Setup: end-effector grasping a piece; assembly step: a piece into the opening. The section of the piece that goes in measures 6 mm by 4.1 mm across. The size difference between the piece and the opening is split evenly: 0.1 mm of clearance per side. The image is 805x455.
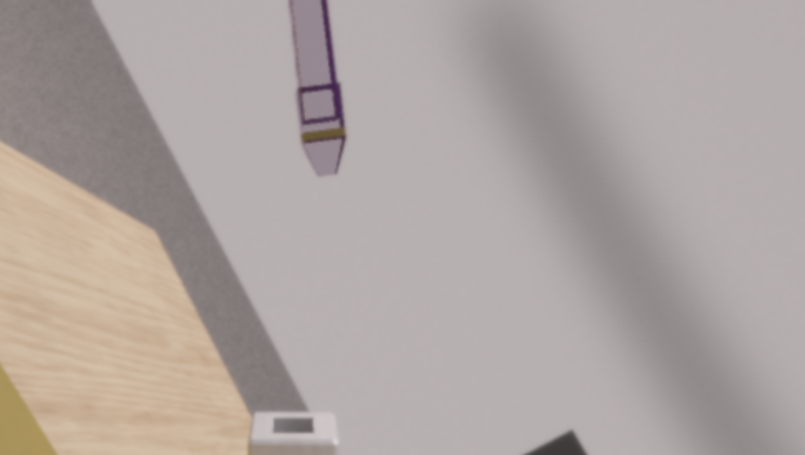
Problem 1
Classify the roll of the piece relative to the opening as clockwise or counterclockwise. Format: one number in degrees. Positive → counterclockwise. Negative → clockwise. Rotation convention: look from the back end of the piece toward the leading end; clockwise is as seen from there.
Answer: 2

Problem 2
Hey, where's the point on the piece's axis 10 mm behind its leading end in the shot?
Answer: (314, 69)

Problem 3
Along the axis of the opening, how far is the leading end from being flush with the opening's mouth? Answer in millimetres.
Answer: 26 mm

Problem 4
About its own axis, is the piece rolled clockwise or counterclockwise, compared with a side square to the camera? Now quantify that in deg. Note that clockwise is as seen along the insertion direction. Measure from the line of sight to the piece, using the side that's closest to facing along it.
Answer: Counterclockwise, 4°

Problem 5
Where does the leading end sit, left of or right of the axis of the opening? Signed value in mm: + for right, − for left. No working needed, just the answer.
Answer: 3

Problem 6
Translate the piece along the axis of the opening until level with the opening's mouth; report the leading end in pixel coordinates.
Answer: (324, 425)

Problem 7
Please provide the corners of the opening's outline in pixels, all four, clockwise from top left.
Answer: (273, 417), (312, 417), (314, 433), (272, 433)

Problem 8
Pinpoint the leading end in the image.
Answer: (327, 175)

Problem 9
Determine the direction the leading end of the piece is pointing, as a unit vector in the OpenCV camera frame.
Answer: [0.13, 0.97, 0.23]

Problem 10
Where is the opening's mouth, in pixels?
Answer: (293, 425)

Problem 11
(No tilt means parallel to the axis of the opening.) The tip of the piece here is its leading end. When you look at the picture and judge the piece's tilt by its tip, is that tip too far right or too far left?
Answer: The tip is too far right.

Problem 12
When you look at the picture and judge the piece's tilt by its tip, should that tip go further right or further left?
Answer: The tip should go further left.

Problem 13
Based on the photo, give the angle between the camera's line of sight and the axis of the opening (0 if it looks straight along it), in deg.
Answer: 74°

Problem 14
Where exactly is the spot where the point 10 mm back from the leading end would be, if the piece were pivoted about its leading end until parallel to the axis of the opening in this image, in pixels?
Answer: (328, 68)

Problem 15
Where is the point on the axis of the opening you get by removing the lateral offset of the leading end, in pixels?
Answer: (293, 175)
